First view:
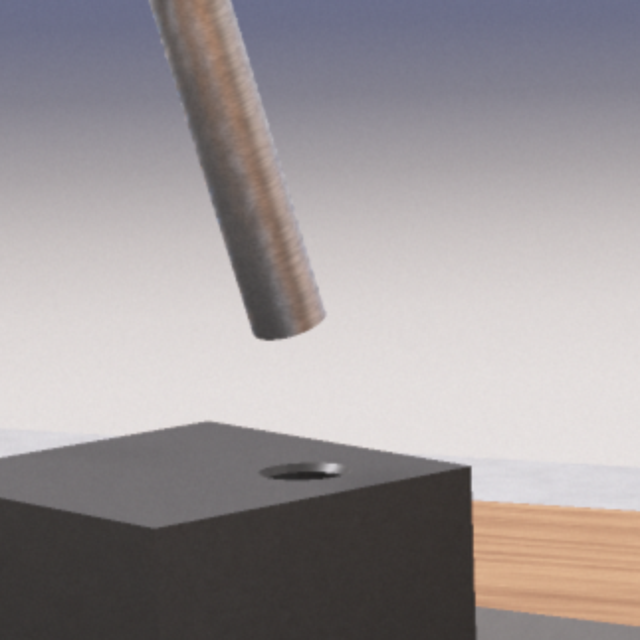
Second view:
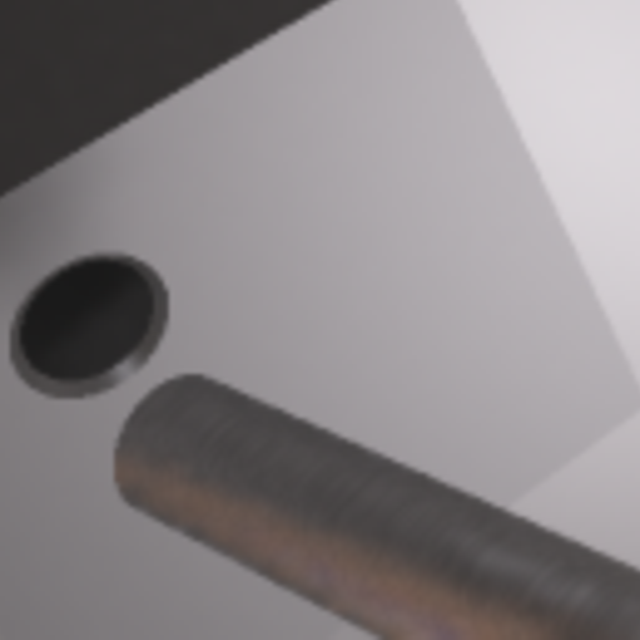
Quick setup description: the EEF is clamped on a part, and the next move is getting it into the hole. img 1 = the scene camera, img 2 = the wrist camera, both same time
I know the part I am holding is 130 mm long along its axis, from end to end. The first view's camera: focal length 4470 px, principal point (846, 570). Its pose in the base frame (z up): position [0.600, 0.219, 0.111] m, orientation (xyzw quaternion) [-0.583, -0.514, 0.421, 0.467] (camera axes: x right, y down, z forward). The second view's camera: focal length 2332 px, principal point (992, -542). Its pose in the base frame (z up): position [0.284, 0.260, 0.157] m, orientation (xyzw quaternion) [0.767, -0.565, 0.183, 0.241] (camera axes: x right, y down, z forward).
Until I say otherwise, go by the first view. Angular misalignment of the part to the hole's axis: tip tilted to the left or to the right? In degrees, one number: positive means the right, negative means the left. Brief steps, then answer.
Tip at (289, 323)
20 mm back along its center line: (221, 103)
If it were straight, that would be at (280, 82)
The difference has a component of 59.1 px to the left
At about 12.34 px/mm, that's 59.1 / 12.34 = 4.8 mm
Its rear end leans asin(4.8 / 20) = 14° that way, so its tip points to the right
Answer: 14
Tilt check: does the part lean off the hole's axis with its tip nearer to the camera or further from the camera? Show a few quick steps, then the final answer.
If it were straight, the part would be seen about 81° from end-on
It's seen about 69° from end-on
Its rear end leans 81 - 69 = 12° nearer to the camera, so its tip points further from the camera
Answer: further
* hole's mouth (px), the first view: (305, 471)
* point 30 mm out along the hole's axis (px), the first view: (291, 114)
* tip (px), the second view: (175, 443)
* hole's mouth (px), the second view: (90, 326)
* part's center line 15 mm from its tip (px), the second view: (368, 537)
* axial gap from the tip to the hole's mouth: 12.6 mm
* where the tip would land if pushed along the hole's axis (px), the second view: (109, 318)
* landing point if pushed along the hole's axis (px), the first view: (295, 472)
